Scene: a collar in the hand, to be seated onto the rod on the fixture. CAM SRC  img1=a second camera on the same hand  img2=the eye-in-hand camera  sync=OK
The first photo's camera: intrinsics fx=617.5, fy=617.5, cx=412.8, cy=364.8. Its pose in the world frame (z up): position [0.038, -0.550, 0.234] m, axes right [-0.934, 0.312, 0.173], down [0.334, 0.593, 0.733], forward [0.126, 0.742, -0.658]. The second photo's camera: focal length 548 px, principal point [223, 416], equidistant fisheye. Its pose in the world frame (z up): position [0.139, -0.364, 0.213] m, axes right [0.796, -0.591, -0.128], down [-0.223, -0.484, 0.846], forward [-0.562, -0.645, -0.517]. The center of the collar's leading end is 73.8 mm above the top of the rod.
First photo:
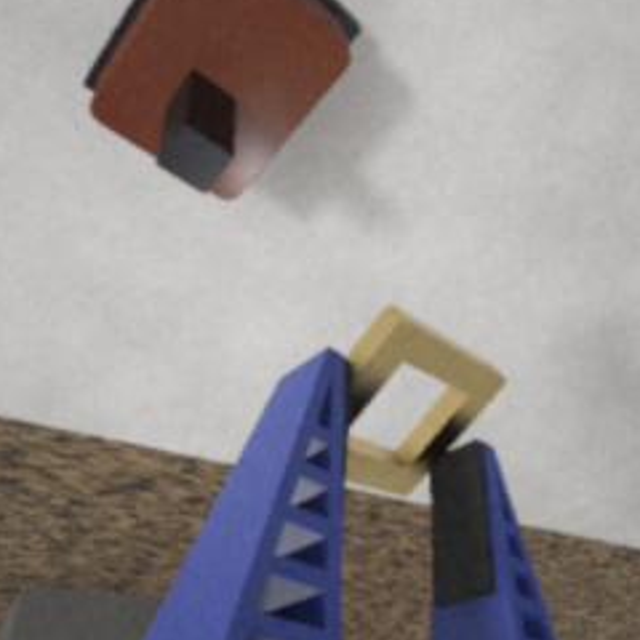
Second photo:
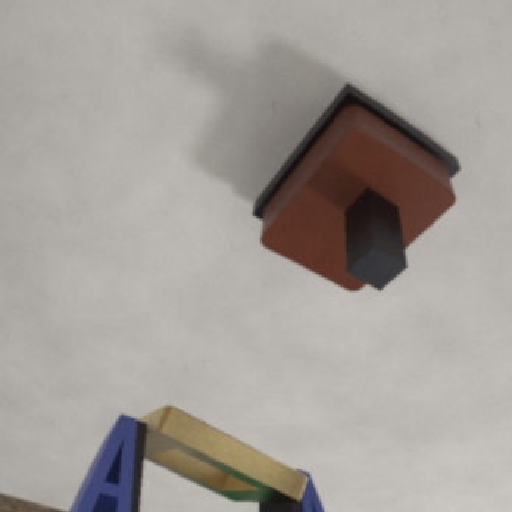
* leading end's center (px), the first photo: [392, 401]
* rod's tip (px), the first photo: [195, 161]
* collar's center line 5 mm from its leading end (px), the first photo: [403, 416]
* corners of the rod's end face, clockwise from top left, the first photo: [184, 123], [234, 157], [204, 194], [154, 164]
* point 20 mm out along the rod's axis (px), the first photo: [190, 204]
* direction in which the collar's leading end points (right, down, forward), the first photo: [-0.46, -0.57, 0.68]
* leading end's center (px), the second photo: [210, 449]
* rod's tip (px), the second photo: [377, 269]
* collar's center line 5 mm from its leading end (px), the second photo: [203, 468]
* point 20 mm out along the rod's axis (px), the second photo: [380, 314]
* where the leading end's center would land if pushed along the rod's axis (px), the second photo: [243, 244]
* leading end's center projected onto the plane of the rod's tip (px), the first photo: [353, 204]

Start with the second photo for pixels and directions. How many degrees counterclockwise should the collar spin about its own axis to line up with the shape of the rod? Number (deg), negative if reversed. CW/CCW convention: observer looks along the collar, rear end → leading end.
1

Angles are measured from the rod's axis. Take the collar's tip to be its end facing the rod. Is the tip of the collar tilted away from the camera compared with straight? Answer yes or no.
no

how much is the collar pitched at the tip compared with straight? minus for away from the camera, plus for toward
+11°

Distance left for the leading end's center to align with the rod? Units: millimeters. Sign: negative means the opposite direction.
-43.1

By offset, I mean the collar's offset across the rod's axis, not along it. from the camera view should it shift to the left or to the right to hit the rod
to the right

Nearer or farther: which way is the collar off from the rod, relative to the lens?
Nearer

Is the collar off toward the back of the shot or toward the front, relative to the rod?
Toward the front

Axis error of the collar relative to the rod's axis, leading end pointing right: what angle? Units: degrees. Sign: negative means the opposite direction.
15

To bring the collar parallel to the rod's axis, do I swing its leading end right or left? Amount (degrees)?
15° left

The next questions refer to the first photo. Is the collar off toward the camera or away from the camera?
away from the camera

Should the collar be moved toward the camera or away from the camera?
toward the camera
